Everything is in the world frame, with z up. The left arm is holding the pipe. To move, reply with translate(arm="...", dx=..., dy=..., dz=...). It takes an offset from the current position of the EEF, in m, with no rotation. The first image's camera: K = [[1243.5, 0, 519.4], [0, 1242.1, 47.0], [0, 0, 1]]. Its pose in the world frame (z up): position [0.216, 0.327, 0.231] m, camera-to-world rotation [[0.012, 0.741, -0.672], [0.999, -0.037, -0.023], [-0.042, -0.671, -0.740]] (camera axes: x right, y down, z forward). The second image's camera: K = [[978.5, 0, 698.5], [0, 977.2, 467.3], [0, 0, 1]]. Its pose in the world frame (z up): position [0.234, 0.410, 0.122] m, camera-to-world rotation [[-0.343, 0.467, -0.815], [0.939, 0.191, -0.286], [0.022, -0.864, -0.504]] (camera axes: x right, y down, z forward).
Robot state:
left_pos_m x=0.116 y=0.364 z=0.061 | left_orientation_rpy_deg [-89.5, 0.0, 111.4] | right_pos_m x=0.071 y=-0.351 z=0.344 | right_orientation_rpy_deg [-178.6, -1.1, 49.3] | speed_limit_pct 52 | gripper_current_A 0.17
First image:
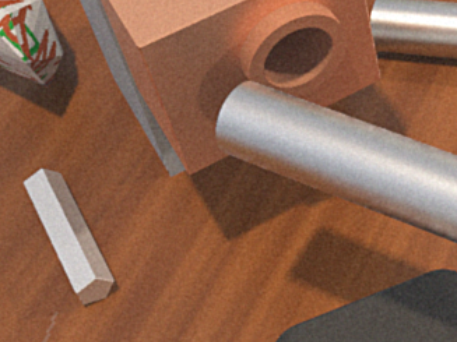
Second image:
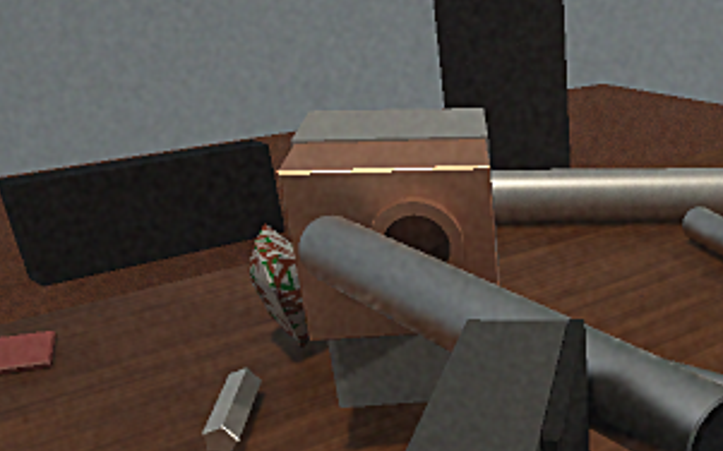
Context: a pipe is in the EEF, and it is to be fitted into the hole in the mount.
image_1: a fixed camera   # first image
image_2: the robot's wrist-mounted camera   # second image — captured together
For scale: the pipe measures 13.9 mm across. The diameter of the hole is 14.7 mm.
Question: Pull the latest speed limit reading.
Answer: 52%
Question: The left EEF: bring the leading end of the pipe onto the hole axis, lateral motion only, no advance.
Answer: translate(arm="left", dx=-0.009, dy=0.014, dz=-0.004)
